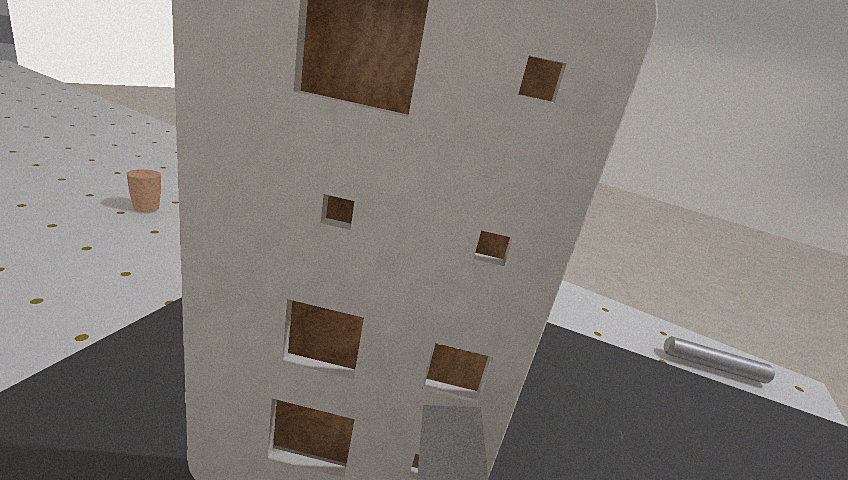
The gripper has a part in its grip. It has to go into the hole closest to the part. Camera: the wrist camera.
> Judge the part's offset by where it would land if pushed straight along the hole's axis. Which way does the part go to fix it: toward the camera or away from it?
Toward the camera, 2.2 mm.

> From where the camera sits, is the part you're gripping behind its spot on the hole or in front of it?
Behind

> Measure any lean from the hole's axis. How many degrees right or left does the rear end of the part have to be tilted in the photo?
4° left.

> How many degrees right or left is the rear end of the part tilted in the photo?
4° right.

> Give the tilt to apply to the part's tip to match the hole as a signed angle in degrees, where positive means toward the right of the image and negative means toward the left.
+4°

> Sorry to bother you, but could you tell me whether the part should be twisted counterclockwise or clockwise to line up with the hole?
Clockwise

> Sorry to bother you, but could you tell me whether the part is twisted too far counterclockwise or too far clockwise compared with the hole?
Counterclockwise

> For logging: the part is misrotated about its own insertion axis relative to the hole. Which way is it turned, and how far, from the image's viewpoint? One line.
counterclockwise 11 degrees
